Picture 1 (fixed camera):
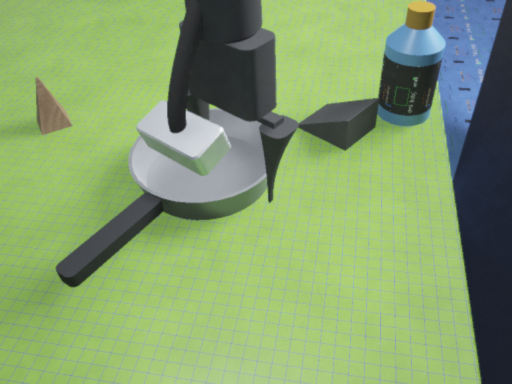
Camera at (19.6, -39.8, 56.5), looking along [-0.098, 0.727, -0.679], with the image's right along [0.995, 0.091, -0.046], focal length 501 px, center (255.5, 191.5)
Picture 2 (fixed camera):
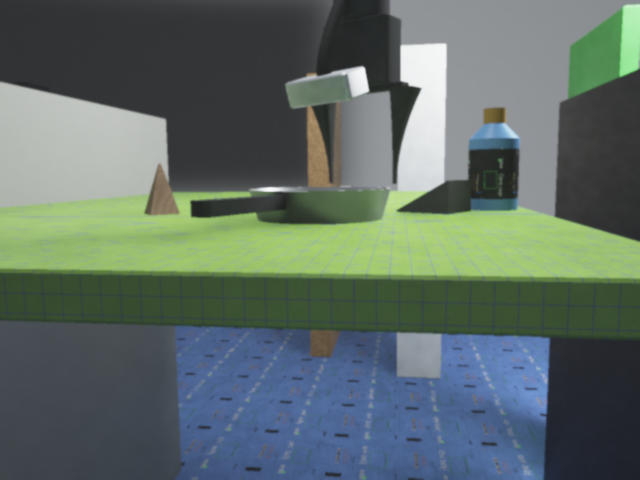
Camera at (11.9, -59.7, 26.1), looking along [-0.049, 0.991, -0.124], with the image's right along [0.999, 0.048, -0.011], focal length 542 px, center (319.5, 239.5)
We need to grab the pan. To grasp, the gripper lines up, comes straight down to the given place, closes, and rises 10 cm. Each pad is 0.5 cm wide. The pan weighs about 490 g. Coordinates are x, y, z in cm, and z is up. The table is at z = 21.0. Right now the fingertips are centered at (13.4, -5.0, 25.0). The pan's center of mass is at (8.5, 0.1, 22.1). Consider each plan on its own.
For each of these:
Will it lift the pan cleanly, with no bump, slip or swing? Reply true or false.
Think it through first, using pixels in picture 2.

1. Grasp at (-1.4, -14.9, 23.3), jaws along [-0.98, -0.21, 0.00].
Open fingertips: (141, 208) and (232, 206)
Their height above the table: 2.3 cm
Way in: clear.
The fingers overlap it by 0.6 cm from their tips.
They meet a corner or a slope.
That's too steep for friction to hold.
Answer: false

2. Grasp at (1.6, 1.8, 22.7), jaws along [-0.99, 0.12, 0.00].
Open fingertips: (225, 203) and (288, 203)
Their height above the table: 1.7 cm
Way in: clear.
The fingers overlap it by 1.6 cm from their tips.
Width at the pads: 0.8 cm
Once gripped, the pads press on it about 10° from head-on.
Weight: about 490 g
Center of mass: (316, 209), 7.3 cm horizontally from the middle of where it's gripped
That's more twist than the pads can resist.
Answer: false
